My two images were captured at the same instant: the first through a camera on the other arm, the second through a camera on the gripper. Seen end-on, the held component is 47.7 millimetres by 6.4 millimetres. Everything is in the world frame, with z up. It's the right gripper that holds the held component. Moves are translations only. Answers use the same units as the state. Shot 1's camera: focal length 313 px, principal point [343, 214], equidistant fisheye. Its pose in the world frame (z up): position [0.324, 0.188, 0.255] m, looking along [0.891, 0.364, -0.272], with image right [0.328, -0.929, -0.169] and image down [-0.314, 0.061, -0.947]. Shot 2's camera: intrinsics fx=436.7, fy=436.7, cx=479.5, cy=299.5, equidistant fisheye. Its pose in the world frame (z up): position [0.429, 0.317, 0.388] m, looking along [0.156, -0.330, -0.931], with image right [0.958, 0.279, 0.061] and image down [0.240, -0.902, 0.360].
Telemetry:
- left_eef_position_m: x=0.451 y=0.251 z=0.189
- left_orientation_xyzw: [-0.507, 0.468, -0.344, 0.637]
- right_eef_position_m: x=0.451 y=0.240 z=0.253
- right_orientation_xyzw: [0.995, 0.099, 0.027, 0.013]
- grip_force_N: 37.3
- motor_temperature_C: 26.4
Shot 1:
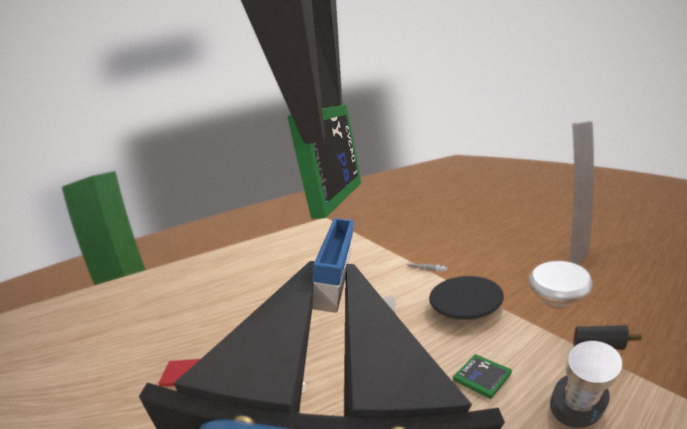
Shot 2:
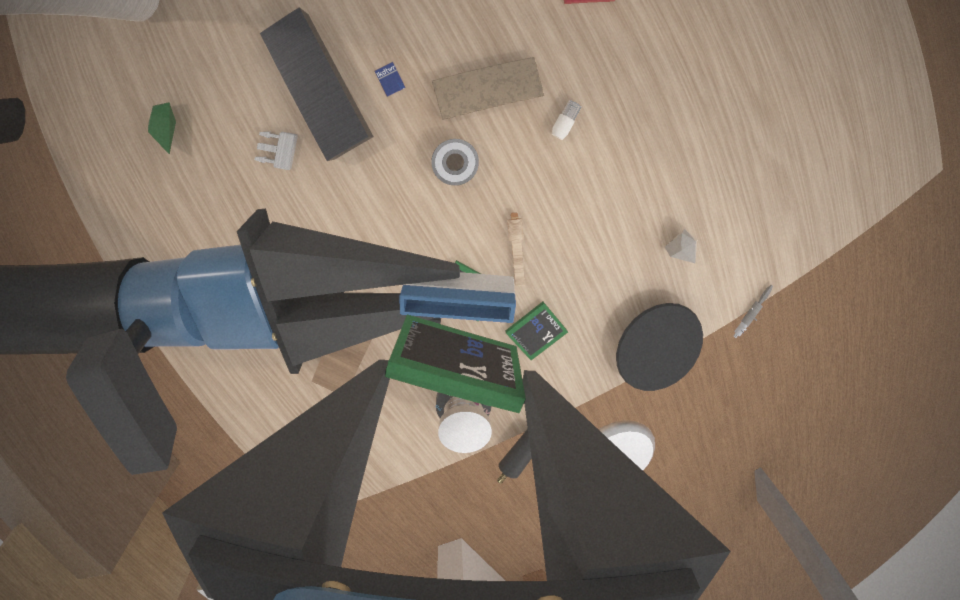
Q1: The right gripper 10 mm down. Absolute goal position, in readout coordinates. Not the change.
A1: x=0.451 y=0.240 z=0.243

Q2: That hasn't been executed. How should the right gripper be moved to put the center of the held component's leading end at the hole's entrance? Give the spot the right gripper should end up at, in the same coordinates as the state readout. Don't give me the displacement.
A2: x=0.449 y=0.244 z=0.234

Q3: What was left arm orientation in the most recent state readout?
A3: [-0.507, 0.468, -0.344, 0.637]
